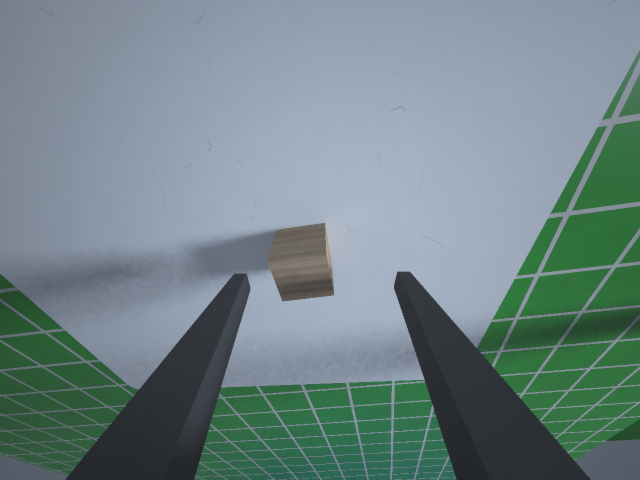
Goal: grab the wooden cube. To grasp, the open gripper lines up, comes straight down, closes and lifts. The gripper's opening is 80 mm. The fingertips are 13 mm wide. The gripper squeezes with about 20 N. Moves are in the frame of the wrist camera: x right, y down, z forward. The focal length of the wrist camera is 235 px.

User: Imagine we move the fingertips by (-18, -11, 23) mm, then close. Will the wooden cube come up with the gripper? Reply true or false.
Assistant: true

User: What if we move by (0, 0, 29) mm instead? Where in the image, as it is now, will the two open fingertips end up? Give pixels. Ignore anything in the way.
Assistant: (261, 273) and (381, 271)

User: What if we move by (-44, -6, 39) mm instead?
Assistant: (203, 263) and (316, 261)

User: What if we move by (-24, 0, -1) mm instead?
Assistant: (204, 280) and (351, 278)

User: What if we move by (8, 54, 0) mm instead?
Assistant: (263, 379) and (410, 378)

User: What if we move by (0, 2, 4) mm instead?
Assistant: (250, 282) and (393, 280)

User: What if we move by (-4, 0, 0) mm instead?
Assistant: (241, 280) and (387, 278)

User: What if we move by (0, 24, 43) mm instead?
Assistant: (266, 303) and (376, 301)
